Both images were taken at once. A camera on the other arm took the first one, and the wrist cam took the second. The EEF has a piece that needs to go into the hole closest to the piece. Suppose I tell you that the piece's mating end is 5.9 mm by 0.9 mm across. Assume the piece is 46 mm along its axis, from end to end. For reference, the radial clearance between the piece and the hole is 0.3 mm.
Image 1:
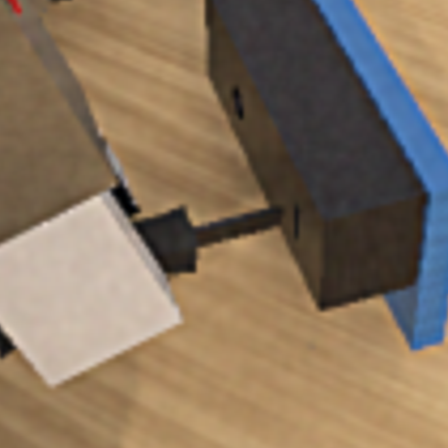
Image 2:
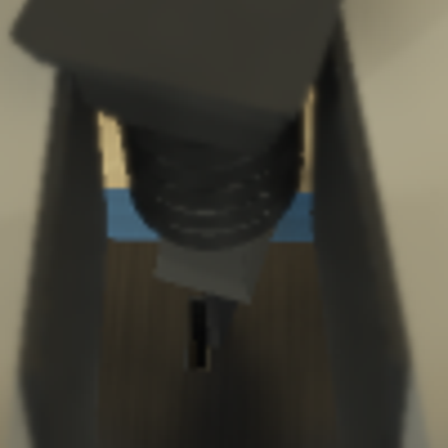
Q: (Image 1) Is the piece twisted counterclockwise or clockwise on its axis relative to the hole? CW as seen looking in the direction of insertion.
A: Clockwise
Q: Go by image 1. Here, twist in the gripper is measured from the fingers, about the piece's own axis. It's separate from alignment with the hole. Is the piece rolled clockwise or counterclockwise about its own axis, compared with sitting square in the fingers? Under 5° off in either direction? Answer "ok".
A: Clockwise
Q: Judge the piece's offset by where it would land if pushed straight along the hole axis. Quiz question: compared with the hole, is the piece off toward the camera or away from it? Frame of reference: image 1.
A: Away from it
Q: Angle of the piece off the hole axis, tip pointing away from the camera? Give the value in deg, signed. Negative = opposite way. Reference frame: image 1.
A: +1.4
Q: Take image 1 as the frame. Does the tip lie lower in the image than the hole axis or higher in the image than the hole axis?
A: Higher
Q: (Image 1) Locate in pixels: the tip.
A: x=282, y=215
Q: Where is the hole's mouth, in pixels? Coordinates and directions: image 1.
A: x=296, y=223
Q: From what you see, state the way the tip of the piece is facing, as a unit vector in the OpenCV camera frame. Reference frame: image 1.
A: [0.94, -0.20, 0.26]
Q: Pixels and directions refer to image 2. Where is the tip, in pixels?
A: x=226, y=323
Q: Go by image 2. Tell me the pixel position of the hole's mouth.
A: x=198, y=332
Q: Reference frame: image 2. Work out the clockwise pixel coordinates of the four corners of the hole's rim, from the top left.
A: x=191, y=298, x=209, y=298, x=206, y=367, x=187, y=366
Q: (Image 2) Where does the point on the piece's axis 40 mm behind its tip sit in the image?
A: x=205, y=25
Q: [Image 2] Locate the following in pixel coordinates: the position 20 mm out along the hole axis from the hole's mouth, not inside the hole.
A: x=191, y=210
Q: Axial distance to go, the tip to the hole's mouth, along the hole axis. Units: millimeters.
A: 2 mm
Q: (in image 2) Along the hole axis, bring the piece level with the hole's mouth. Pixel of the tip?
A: x=226, y=331
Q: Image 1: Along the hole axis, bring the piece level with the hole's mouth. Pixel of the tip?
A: x=291, y=213
